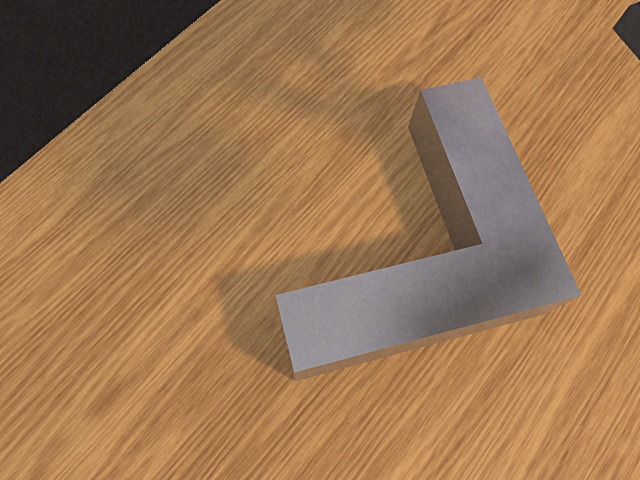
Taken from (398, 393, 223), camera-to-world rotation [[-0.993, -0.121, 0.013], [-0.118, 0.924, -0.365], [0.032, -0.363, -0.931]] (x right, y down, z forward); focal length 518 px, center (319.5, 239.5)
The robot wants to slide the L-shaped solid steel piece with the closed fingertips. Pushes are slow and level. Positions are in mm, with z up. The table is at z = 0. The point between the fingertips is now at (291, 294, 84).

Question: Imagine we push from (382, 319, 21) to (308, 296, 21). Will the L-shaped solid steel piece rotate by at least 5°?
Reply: No

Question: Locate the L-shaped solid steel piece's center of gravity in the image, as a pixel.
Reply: (442, 248)
